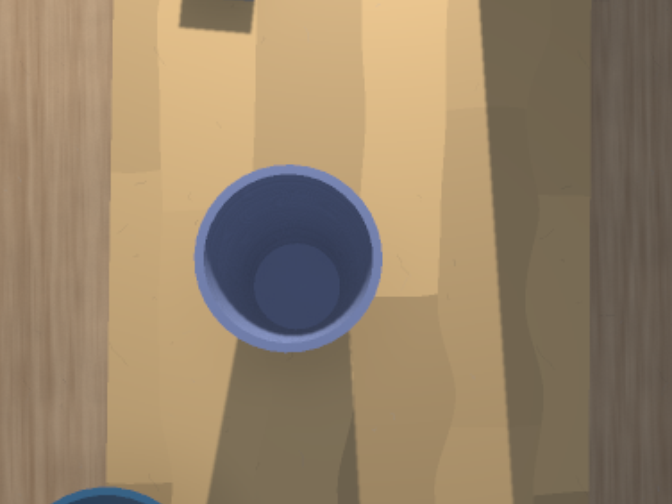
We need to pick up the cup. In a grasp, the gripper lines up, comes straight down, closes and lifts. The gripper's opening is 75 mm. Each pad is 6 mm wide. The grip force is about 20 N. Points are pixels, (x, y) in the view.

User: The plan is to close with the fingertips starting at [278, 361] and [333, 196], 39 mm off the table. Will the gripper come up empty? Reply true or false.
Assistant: false
